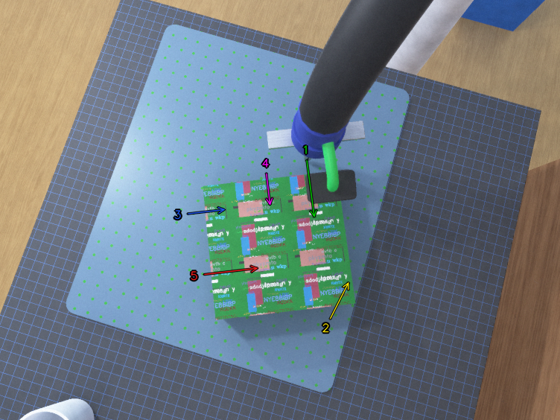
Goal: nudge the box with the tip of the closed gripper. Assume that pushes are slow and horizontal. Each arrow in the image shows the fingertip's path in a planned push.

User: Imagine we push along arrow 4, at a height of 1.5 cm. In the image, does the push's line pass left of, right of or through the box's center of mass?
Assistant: Through it

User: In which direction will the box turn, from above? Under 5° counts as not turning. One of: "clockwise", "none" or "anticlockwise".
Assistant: none
